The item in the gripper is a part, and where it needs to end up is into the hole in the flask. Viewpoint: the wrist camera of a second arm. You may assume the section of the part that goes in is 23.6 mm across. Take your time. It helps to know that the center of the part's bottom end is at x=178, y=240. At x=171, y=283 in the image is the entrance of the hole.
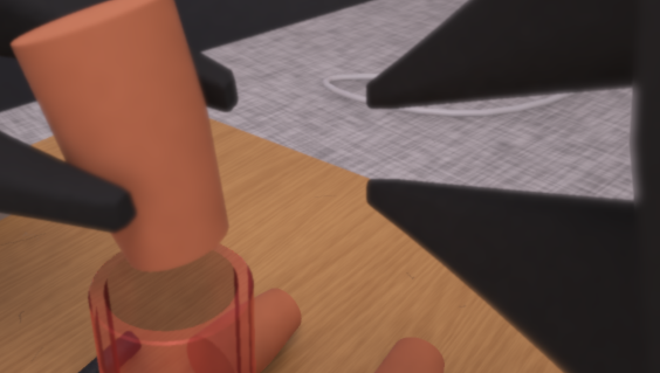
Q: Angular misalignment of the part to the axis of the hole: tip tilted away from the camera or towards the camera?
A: Towards
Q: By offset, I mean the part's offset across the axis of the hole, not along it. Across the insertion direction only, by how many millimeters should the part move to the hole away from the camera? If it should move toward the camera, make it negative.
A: +2.2 mm
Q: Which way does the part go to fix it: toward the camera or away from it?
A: Away from the camera, 2.2 mm.
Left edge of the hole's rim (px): x=103, y=290
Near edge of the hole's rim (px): x=174, y=330
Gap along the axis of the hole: 10.7 mm
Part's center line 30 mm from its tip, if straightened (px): x=165, y=74
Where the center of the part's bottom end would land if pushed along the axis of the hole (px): x=182, y=290
